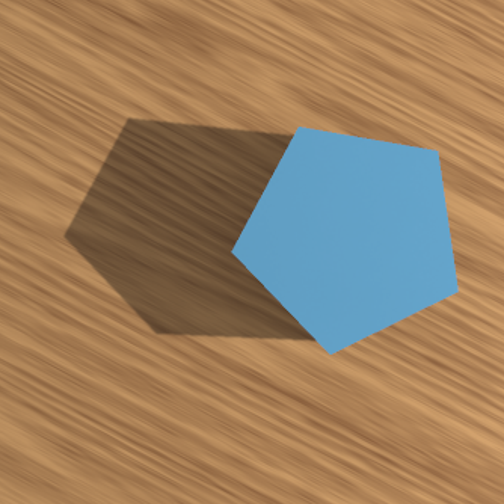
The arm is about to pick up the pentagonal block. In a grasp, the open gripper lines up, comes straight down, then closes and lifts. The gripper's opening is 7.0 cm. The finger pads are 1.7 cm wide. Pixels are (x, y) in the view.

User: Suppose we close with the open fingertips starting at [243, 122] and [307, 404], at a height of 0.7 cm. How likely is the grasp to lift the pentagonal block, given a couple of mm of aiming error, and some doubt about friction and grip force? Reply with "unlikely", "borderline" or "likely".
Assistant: borderline
